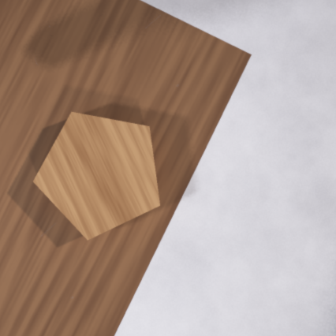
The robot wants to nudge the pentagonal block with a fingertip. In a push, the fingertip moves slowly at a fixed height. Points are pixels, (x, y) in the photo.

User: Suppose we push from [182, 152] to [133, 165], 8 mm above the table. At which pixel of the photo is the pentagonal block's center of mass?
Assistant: [100, 172]

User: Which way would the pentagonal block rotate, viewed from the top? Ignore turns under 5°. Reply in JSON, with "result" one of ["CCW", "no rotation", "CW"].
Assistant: {"result": "no rotation"}
